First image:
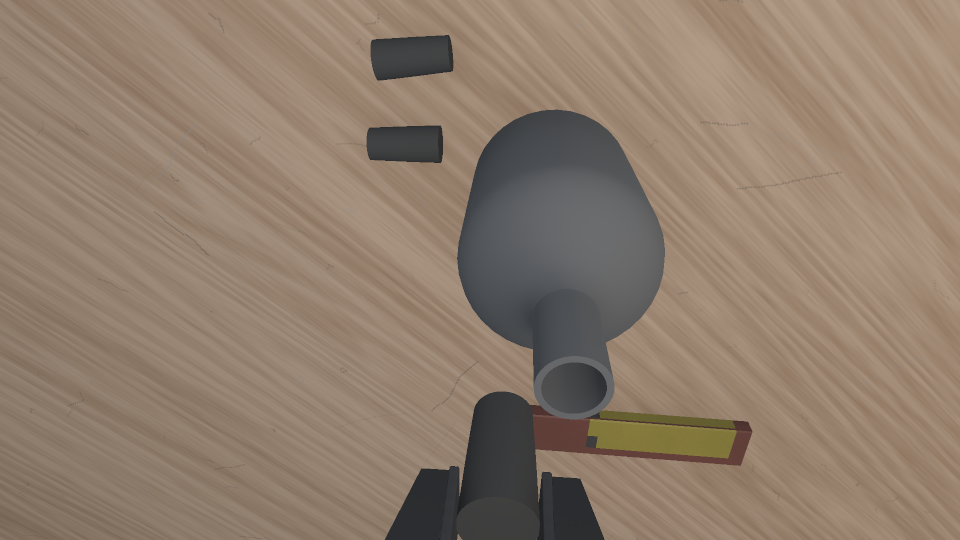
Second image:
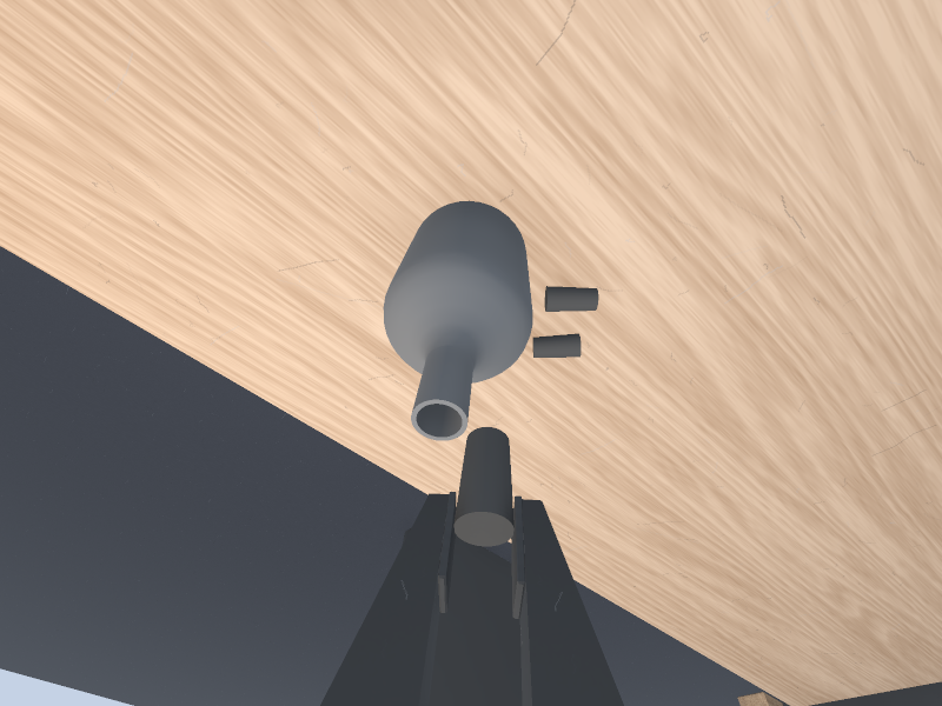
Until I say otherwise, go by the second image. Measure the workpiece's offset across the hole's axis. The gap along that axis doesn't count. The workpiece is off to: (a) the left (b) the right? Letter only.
b

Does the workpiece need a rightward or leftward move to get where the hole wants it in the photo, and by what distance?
Leftward, 13.7 mm

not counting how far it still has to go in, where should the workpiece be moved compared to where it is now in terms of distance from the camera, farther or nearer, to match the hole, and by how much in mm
farther, 2.1 mm
